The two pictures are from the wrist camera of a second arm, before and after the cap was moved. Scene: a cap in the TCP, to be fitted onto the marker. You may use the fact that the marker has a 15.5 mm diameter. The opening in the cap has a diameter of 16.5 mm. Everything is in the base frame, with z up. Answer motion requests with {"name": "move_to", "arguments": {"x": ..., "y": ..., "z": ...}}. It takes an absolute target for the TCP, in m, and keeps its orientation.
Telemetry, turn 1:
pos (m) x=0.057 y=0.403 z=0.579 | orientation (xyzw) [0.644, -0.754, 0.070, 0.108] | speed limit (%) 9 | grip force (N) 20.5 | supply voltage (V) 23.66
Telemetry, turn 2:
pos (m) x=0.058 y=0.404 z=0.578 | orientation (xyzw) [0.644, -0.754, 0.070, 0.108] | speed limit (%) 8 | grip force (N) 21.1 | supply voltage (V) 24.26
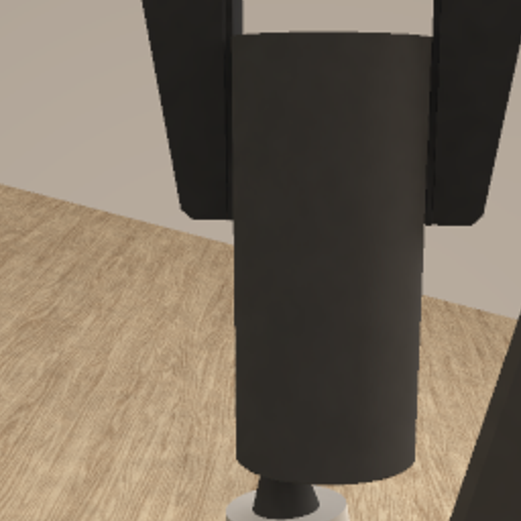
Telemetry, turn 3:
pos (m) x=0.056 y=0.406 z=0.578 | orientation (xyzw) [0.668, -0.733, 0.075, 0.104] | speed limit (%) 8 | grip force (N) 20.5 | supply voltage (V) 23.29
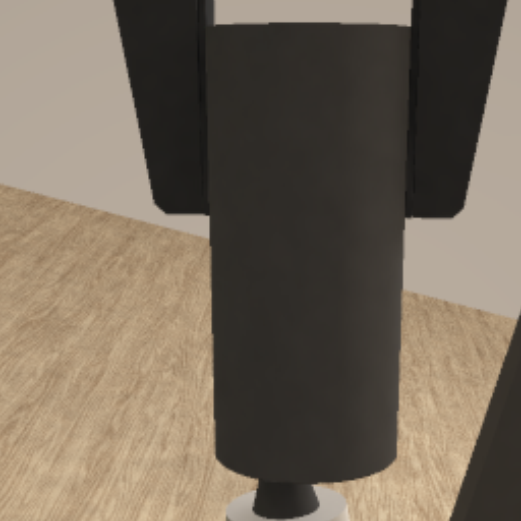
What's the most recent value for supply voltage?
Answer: 23.29 V
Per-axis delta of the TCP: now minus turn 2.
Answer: x=-0.002 y=0.002 z=0.000
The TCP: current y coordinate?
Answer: 0.406
